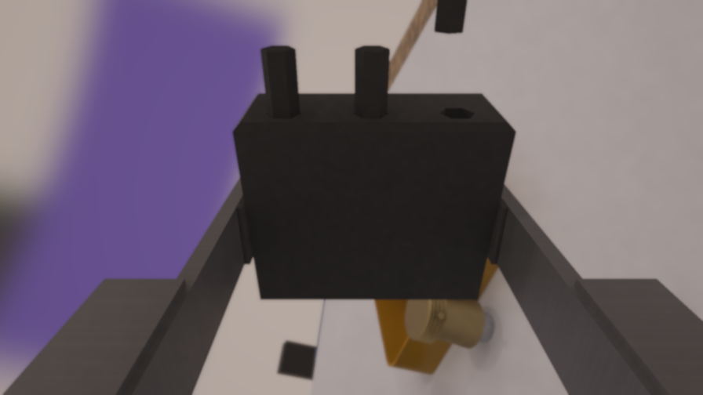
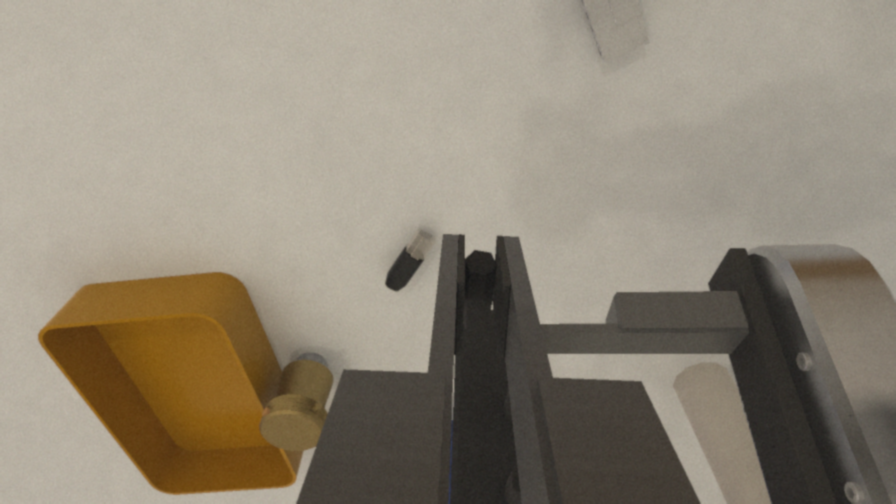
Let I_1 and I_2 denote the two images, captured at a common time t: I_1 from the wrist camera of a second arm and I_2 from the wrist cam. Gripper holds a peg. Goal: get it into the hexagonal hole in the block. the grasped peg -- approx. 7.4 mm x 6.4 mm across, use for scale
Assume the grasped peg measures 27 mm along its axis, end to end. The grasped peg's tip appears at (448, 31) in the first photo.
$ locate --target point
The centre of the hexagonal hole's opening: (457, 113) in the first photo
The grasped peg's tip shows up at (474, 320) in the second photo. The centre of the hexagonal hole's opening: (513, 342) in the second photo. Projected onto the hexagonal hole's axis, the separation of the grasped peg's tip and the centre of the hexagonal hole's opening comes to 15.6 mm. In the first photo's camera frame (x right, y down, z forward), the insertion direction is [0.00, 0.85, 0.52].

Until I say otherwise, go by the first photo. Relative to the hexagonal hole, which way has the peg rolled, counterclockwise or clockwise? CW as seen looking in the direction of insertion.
Counterclockwise
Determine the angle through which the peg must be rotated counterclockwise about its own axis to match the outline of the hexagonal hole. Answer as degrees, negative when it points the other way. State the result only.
-20
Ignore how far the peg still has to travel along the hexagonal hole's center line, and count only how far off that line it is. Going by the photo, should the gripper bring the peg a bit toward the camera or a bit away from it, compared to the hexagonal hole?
A bit toward the camera, 11 mm.
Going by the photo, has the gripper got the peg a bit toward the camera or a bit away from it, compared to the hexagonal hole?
A bit away from the camera, 11 mm.
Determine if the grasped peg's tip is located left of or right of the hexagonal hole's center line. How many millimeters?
Left, 4 mm
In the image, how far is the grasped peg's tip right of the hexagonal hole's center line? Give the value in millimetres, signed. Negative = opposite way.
-4
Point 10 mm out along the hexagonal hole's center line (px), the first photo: (463, 68)
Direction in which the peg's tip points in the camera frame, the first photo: [0.00, 0.85, 0.52]
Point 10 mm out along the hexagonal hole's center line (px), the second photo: (517, 326)
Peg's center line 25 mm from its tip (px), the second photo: (479, 267)
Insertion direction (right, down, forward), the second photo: [0.00, 0.57, 0.82]
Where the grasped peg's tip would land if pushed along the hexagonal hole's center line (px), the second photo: (472, 346)
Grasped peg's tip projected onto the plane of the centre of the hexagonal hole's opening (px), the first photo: (440, 97)
